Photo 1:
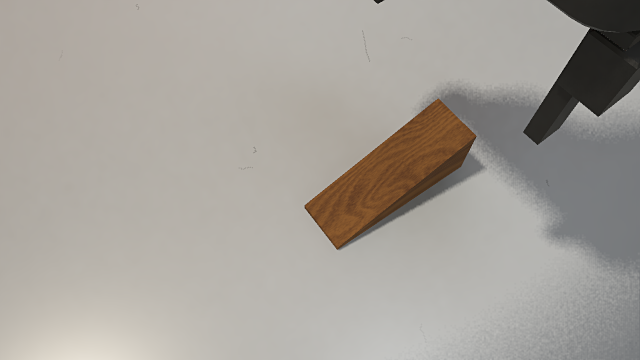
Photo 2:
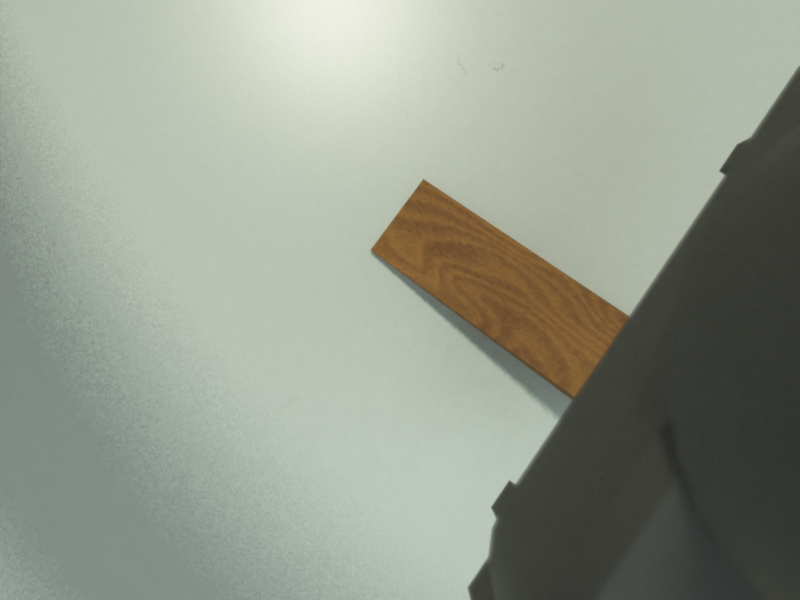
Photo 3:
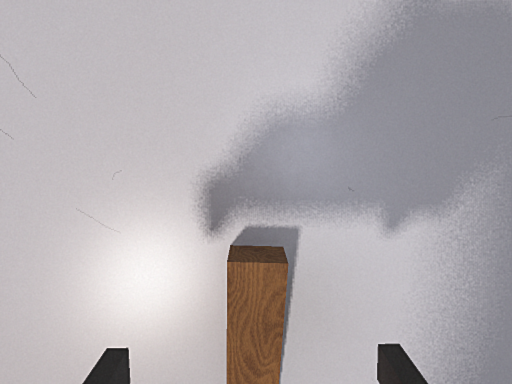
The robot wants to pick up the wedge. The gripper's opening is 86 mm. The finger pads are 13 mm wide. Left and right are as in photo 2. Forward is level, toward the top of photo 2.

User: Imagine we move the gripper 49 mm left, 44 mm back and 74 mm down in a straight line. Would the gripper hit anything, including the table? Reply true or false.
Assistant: true
